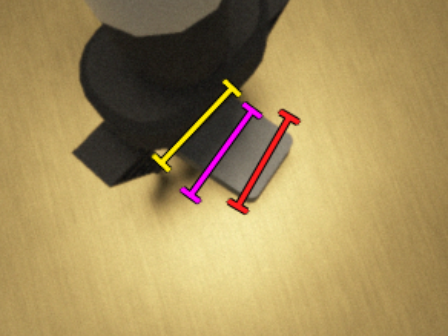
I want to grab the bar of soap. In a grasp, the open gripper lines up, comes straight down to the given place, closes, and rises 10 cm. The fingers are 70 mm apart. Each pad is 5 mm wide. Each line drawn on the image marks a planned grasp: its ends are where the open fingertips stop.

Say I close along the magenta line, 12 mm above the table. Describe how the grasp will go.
It's held firmly, and lifts cleanly.
